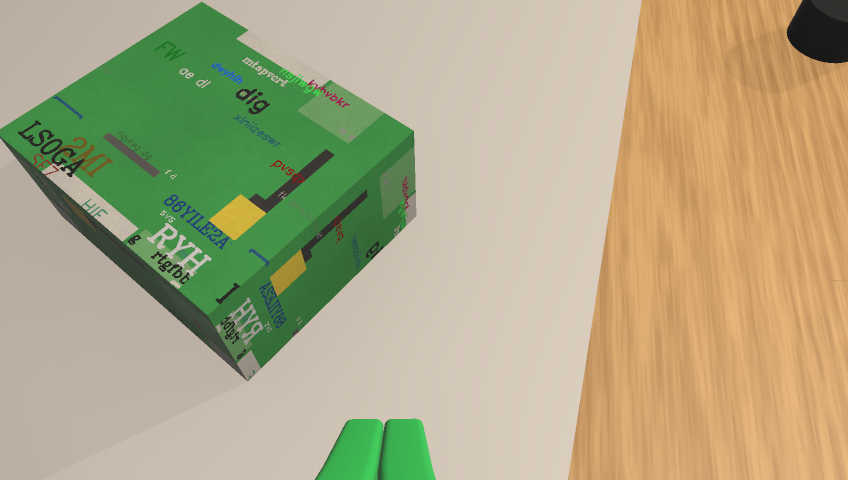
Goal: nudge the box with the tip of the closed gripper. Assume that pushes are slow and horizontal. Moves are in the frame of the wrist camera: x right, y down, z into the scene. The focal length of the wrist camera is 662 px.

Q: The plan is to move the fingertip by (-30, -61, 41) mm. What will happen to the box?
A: It slides, and turns counterclockwise by about 10° (seen from above).

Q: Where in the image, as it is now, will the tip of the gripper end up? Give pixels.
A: (290, 206)

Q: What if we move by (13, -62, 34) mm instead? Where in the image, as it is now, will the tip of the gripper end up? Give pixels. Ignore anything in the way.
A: (438, 204)
